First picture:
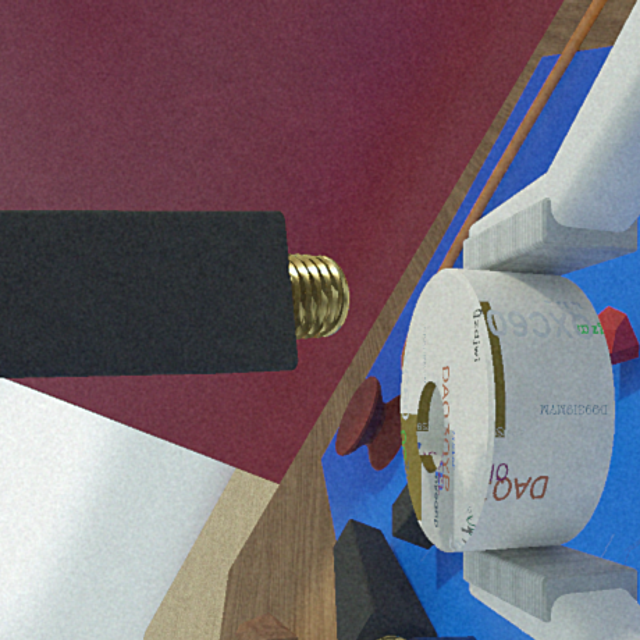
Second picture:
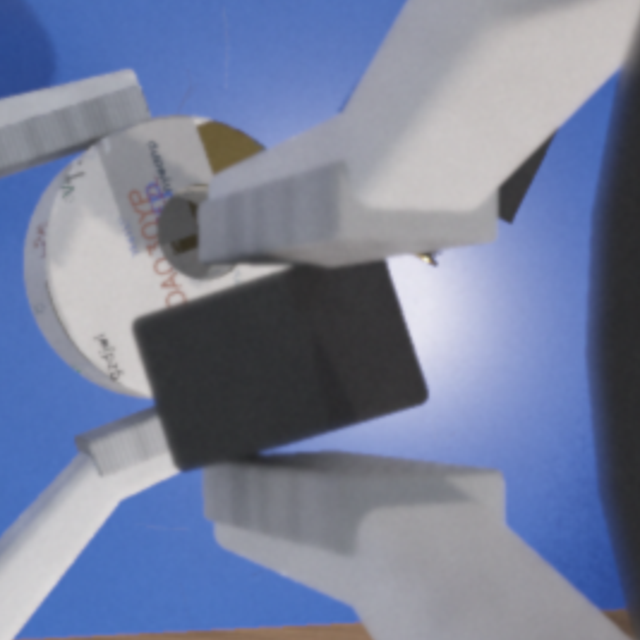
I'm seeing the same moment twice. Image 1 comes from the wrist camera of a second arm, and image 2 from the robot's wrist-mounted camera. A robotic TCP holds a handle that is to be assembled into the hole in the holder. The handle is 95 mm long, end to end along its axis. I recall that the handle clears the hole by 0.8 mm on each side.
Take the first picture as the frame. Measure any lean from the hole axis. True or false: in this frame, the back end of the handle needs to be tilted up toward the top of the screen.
True
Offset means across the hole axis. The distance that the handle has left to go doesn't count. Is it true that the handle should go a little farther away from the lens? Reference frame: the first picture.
No
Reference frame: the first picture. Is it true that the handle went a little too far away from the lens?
Yes
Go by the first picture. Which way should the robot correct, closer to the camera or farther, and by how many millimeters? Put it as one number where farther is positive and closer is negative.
-11.5 mm
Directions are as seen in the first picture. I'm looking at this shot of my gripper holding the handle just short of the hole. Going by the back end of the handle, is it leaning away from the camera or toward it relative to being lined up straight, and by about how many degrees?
Toward the camera, 30°
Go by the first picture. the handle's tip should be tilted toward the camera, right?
yes
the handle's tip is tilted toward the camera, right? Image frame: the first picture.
no
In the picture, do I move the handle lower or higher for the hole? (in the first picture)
Move it lower in the picture.
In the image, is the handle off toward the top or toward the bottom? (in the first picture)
Top
